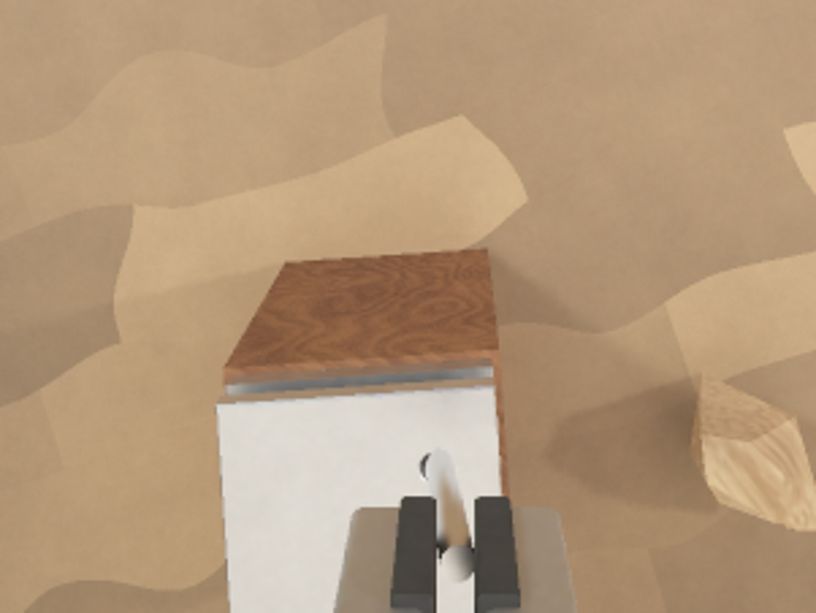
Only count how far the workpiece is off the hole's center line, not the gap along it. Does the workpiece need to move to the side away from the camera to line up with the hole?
Yes
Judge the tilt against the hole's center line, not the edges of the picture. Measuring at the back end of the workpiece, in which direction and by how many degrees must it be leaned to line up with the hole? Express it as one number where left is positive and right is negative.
+7°
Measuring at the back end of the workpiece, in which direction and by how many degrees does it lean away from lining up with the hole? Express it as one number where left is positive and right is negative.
-7°
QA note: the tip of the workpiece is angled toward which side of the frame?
Left
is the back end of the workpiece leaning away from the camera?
no
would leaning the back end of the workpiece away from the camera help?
yes
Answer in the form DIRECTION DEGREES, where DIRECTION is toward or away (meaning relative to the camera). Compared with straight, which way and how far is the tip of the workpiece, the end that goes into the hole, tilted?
away 3
